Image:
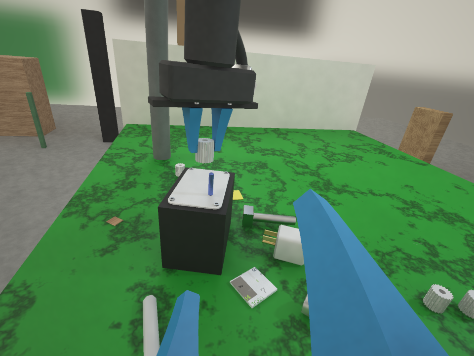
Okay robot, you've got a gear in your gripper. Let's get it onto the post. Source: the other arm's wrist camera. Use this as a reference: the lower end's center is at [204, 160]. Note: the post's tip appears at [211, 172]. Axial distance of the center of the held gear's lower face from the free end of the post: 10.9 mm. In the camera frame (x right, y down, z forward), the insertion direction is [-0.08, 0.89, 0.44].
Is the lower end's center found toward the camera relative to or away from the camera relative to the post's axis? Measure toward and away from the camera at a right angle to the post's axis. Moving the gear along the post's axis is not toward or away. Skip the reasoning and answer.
Away
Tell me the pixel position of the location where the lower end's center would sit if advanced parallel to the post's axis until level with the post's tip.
[204, 169]
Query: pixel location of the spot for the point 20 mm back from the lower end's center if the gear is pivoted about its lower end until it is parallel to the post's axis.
[204, 143]
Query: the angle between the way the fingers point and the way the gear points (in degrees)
3°
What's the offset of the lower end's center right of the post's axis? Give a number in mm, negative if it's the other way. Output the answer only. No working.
-8.0
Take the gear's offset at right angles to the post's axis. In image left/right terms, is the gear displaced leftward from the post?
Yes
